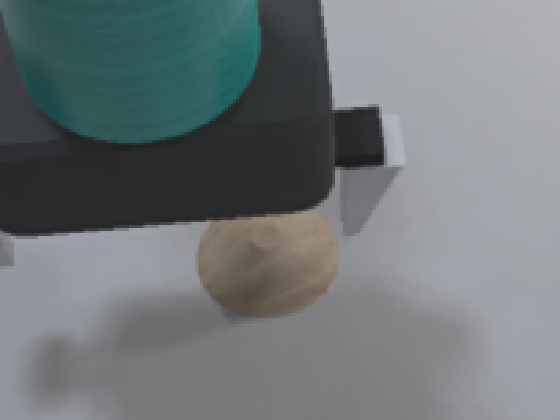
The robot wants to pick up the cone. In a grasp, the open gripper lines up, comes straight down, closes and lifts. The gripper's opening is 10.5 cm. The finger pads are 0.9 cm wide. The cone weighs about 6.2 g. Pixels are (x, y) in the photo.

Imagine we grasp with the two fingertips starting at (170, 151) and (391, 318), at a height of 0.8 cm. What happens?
It slips out of the fingers as they lift.
